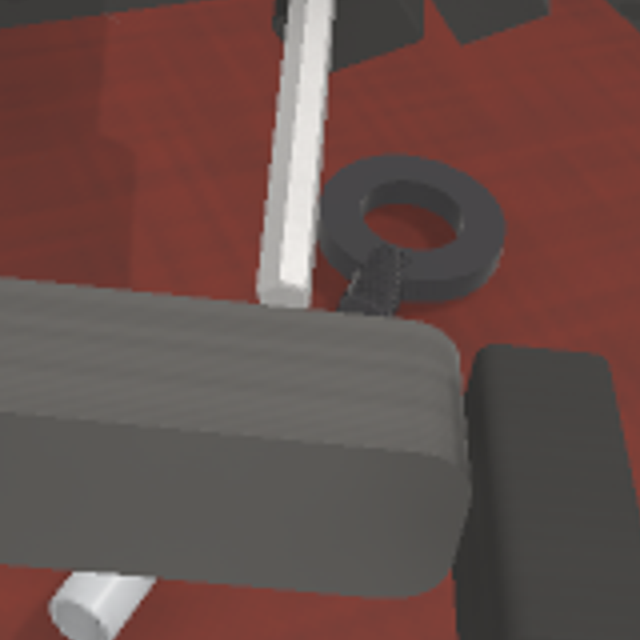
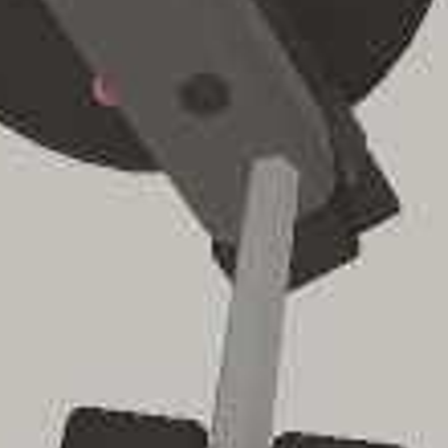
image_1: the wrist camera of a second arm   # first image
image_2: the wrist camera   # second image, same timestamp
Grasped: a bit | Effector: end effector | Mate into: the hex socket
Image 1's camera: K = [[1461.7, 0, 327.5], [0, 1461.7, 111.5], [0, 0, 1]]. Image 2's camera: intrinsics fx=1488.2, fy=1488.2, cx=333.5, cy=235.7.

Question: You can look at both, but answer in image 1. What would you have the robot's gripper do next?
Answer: Swing the bit's tail end 10 degrees to the far side, pivoting on its leading end. Twist it 15 degrees counterclockwise, as seen from its tail end. Shift the bit 5.7 mm left and 4.4 mm to the near side. Then guide it straight in.
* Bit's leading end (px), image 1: (283, 300)
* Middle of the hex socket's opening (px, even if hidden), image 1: (213, 363)
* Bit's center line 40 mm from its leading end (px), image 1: (310, 15)
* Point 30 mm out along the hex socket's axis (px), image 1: (234, 148)
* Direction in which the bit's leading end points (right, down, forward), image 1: [-0.06, 0.70, -0.71]
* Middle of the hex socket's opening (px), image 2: (205, 96)
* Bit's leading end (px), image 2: (274, 174)
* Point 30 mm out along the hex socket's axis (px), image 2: (214, 232)
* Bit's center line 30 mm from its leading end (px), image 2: (249, 368)
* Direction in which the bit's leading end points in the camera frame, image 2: [0.04, -0.58, 0.81]
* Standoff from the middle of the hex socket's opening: 13.0 mm
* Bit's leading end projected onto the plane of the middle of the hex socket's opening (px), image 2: (266, 120)
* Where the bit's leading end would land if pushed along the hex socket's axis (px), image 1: (278, 404)

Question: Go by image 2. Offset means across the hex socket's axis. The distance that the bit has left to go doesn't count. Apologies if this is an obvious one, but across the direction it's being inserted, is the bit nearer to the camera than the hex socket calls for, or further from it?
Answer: further

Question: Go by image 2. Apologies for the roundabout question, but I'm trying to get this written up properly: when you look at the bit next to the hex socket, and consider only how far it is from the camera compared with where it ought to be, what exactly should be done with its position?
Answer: Move it closer to the camera
